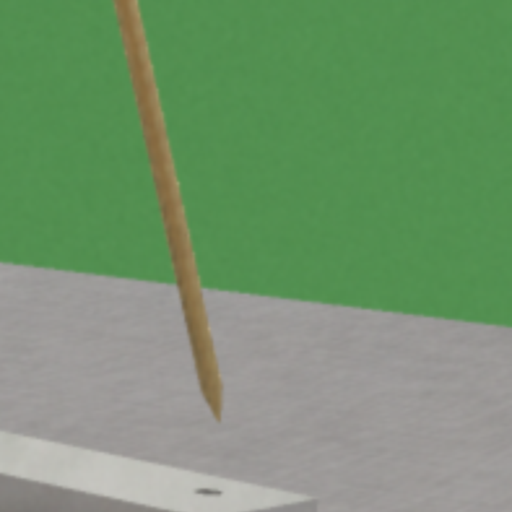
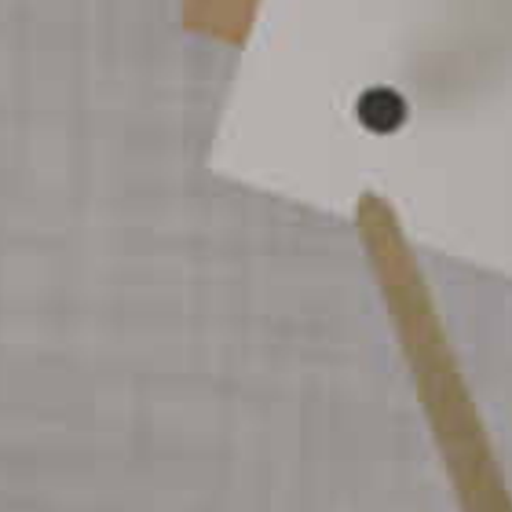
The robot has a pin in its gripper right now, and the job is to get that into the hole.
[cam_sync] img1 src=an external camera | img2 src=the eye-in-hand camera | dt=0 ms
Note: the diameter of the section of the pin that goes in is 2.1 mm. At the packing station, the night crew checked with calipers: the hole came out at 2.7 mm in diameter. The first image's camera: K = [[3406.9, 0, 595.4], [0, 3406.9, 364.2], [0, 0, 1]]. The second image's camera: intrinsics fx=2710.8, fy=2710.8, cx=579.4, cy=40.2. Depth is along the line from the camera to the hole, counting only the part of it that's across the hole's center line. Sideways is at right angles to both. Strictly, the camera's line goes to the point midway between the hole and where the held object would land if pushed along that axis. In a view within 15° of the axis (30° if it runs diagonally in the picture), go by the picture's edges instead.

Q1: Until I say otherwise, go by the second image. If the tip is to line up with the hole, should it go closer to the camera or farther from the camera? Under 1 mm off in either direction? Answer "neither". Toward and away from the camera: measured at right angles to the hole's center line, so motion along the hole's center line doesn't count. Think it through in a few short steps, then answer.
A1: The second image: tip at (365, 192), hole at (381, 110)
The first image: tip at (219, 422), hole at (207, 492)
Let g be the gap along the axis, d the offset away from the second image's camera, and s the offset to the right in the second image
s ≈ 0.8 mm
In the second image it looks 4.1 mm out along the axis: 0.39 g + 0.92 d - 0.01 s = 4.1
In the first image it looks 6.4 mm out along the axis: 0.98 g + 0.15 d + 0.13 s = 6.4
Solving: g = 6.1 mm, d = 1.9 mm
Answer: Closer
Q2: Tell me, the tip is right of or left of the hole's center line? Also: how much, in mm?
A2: Right, 0.8 mm
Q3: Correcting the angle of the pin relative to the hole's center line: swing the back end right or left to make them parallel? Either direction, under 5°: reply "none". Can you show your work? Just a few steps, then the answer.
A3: Tip at (365, 192)
30 mm back along its center line: (474, 473)
If it were straight, that would be at (248, 486)
The difference has a component of 204.9 px right
At about 25.25 px/mm, that's 204.9 / 25.25 = 8.1 mm
Its back end leans asin(8.1 / 30) = 16° that way, so its tip points left
Answer: Left
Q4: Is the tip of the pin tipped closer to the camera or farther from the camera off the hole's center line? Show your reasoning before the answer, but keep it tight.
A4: Tip at (365, 192)
30 mm back along its center line: (474, 473)
If it were straight, that would be at (248, 486)
The difference has a component of 77.9 px closer to the camera
At about 22.22 px/mm, that's 77.9 / 22.22 = 3.5 mm
Its back end leans asin(3.5 / 30) = 7° that way, so its tip points farther from the camera
Answer: Farther
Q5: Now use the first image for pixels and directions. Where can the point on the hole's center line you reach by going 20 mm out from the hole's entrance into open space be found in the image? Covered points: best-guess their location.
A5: (222, 274)
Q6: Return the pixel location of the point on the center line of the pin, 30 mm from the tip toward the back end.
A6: (147, 99)
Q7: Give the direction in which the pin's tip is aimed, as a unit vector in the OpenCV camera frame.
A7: [0.21, 0.97, 0.09]
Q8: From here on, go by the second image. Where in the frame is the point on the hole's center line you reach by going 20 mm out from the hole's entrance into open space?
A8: (315, 270)
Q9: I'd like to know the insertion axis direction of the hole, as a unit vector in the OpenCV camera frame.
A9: [0.08, -0.33, 0.94]
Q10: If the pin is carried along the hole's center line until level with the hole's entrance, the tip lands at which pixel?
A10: (383, 146)
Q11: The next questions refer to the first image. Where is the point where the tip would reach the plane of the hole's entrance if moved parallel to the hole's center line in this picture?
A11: (214, 488)
